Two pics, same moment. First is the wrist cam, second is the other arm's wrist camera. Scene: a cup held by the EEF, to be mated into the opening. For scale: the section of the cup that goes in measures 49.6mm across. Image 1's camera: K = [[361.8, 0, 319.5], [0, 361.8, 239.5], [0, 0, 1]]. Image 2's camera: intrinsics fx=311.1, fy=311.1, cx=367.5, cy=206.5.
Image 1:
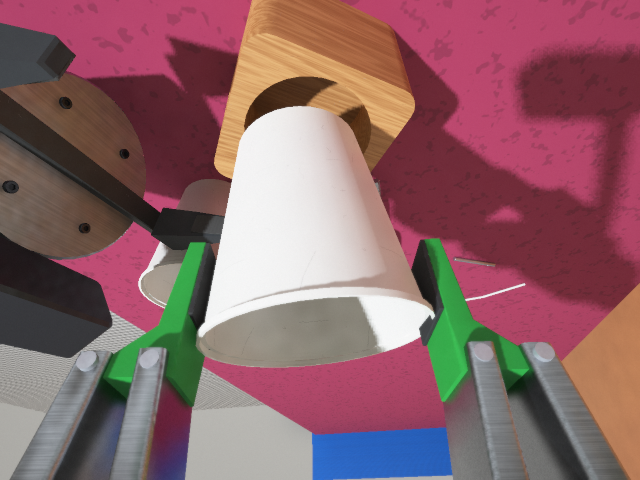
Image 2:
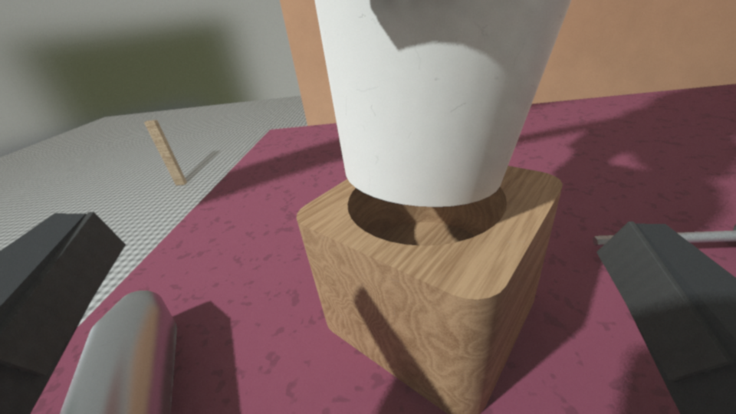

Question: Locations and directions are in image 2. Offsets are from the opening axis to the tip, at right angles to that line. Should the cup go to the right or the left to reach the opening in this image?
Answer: The right

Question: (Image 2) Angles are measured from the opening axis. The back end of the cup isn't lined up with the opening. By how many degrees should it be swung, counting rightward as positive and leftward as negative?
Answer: -6°

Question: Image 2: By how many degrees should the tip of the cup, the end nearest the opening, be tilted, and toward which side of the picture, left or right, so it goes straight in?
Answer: 6° to the right

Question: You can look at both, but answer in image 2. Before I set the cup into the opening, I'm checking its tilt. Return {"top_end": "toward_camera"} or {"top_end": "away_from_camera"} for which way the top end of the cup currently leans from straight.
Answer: {"top_end": "away_from_camera"}

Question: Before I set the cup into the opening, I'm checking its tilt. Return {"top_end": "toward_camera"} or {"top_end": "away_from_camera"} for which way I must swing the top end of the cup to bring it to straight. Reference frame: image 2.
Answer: {"top_end": "toward_camera"}

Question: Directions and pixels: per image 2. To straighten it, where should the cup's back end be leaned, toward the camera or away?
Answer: It should be leaned toward the camera.

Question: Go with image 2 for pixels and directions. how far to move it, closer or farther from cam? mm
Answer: farther, 4.0 mm

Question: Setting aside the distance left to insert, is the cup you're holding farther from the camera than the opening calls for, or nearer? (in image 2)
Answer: Nearer

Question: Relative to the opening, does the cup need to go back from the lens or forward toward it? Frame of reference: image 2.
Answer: Back from the lens, 4.0 mm.
